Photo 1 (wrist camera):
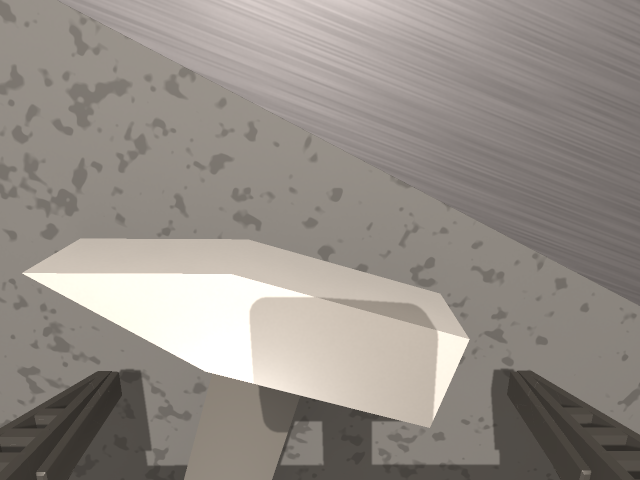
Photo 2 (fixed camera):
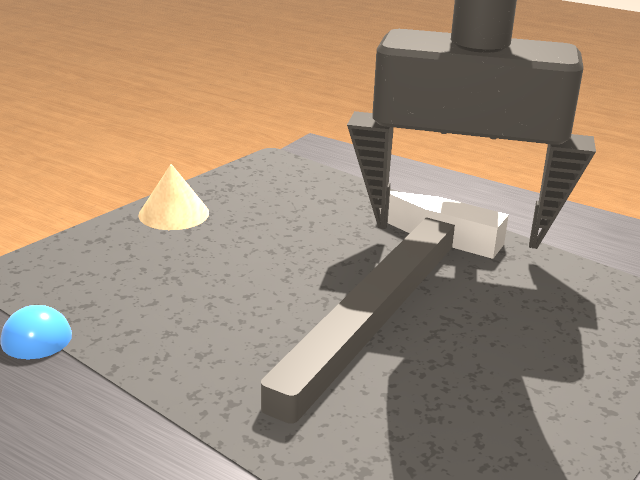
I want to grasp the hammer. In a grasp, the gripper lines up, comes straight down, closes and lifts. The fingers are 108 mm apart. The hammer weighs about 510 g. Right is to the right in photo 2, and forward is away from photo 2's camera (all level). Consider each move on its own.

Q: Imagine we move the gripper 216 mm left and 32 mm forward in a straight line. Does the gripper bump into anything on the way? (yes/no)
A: yes

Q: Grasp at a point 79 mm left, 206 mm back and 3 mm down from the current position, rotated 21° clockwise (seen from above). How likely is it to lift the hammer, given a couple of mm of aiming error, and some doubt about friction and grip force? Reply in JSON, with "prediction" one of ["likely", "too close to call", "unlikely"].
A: {"prediction": "unlikely"}

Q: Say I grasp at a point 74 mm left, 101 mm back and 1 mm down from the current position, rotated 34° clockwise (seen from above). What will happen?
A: It swings in the fingers, since they grip too far from its center of mass.
